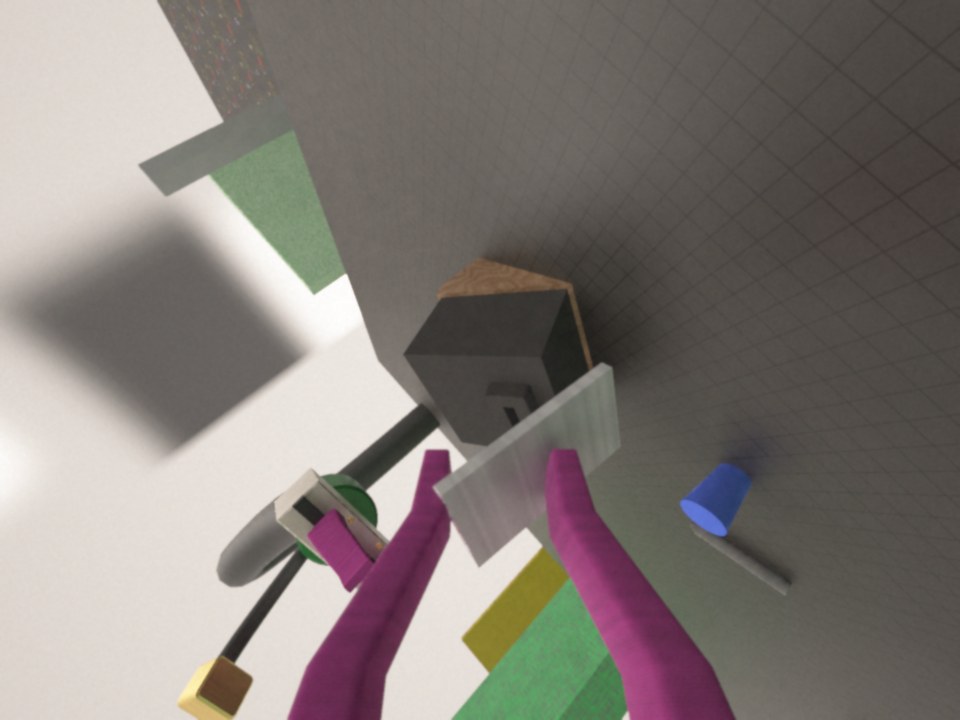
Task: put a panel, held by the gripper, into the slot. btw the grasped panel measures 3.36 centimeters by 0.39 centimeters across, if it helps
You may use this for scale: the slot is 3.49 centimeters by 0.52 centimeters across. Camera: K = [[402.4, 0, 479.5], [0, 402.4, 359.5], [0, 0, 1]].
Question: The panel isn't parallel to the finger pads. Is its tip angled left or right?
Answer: right
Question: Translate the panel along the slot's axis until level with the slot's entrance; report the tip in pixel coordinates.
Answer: x=616, y=384
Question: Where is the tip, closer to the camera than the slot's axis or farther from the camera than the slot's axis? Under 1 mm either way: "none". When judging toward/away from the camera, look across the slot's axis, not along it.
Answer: closer
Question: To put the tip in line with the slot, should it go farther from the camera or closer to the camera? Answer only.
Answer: farther
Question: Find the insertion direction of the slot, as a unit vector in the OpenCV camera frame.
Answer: [0.37, -0.72, 0.59]
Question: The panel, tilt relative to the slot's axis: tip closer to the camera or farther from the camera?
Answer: closer
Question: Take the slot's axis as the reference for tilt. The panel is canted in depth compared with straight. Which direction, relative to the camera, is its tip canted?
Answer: Toward the camera
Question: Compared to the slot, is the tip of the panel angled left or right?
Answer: Right.
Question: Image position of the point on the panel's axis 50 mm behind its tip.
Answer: x=485, y=508
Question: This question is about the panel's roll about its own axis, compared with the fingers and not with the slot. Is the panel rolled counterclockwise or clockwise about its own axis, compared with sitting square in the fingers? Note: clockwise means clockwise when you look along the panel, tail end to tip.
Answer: counterclockwise
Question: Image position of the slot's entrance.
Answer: x=520, y=432
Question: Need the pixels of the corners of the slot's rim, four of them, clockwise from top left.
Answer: x=502, y=406, x=513, y=407, x=536, y=455, x=525, y=453
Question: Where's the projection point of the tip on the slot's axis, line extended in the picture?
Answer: x=513, y=450
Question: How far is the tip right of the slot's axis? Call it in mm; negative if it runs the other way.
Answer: 28.4
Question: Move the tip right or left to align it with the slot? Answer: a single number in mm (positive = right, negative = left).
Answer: -28.4
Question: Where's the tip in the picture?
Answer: x=612, y=407
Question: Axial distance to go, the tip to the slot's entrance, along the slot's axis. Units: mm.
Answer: 9.2 mm
